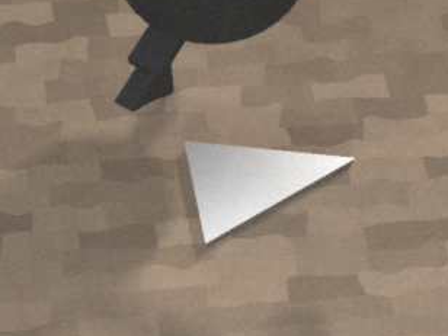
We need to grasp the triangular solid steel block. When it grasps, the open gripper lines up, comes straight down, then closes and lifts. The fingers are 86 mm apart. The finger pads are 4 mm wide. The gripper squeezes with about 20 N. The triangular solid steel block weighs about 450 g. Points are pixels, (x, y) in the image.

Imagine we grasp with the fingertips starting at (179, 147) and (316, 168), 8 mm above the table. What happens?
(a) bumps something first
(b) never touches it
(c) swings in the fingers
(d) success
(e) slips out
a
